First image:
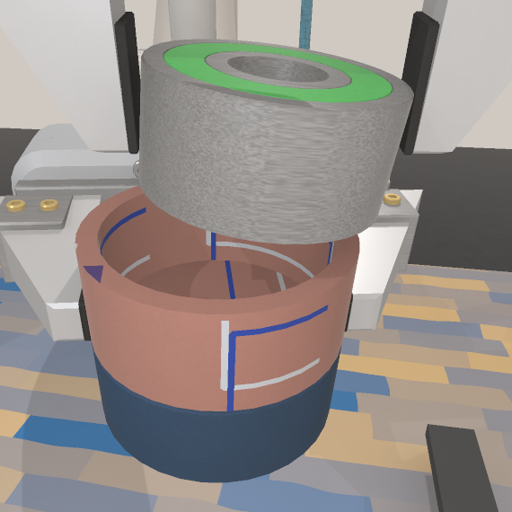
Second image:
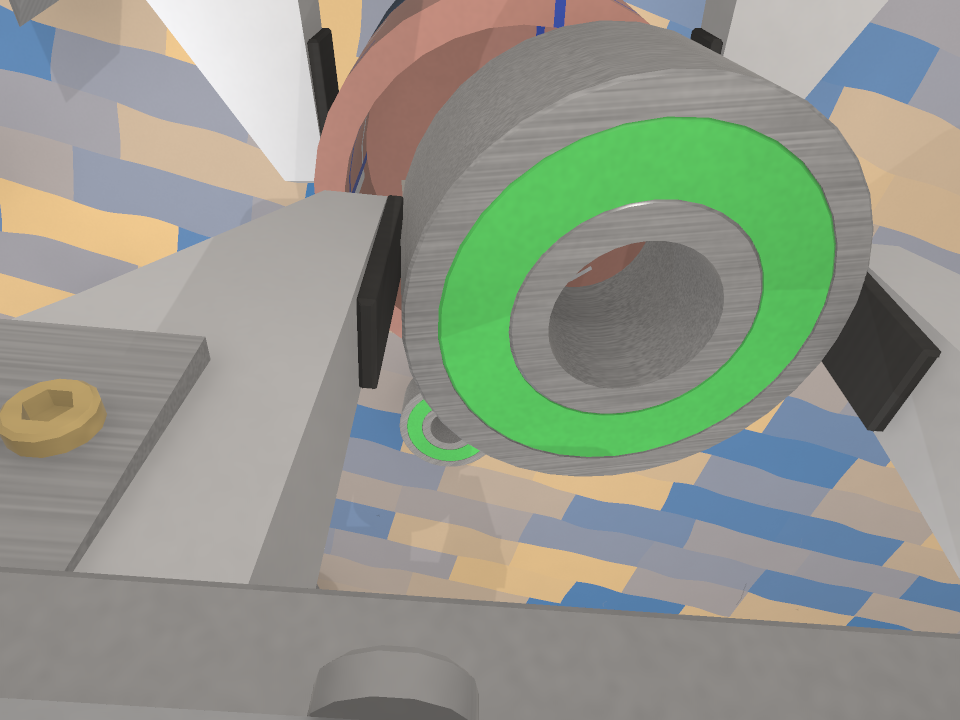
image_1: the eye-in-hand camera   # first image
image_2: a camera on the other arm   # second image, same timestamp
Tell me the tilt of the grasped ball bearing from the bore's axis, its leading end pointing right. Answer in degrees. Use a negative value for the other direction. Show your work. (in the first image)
Leading end at x=259, y=185
20 mm back along its center line: x=278, y=68
If it were straight, that would be at x=266, y=68
The difference has a component of 11.9 px right
At about 6.22 px/mm, that's 11.9 / 6.22 = 1.9 mm
Its tail end leans asin(1.9 / 20) = 5° that way, so its leading end points left
Answer: -5

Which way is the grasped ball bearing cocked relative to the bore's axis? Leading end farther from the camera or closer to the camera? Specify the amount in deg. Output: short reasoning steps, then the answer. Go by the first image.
If it were straight, the grasped ball bearing would be seen about 66° from end-on
It's seen about 68° from end-on
Its tail end leans 68 - 66 = 2° farther from the camera, so its leading end points closer to the camera
Answer: 2 degrees closer

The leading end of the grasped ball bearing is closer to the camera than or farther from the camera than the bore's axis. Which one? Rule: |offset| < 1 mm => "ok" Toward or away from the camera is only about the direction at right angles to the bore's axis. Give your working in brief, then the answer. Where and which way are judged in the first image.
The first image: leading end at x=259, y=185, bore at x=218, y=230
The second image: leading end at x=584, y=226, bore at x=515, y=214
Let g be the gap along the axis, d the offset away from the first image's camera, and s the offset to the right in the first image
s ≈ 7.4 mm
In the first image it looks 8.1 mm out along the axis: 0.88 g + 0.47 d - 0.02 s = 8.1
In the second image it looks 2.6 mm out along the axis: 0.44 g - 0.87 d + 0.23 s = 2.6
Solving: g = 7.8 mm, d = 2.9 mm
Answer: Farther

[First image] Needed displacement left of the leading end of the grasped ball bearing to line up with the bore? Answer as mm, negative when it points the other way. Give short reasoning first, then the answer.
Leading end at x=259, y=185, bore at x=218, y=230
Gap along the axis ≈ 7.8 mm
Pushed straight in, it lands at x=257, y=224
Its miss has a component of 39.2 px right
Scale that way ≈ 5.27 px/mm
Offset = 39.2 / 5.27 = 7.4 mm
Answer: 7.4
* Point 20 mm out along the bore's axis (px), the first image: x=219, y=122
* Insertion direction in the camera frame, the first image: [-0.02, 0.79, 0.61]
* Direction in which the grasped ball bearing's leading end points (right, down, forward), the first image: [-0.11, 0.80, 0.59]
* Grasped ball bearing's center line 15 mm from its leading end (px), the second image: x=620, y=292
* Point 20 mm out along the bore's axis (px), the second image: x=525, y=298
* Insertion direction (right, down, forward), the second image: [0.00, -0.63, 0.78]
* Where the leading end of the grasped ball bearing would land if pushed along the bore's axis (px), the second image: x=575, y=199

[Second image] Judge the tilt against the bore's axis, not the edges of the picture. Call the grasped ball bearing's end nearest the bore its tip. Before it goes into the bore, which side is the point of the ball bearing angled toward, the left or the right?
It's angled toward the left.
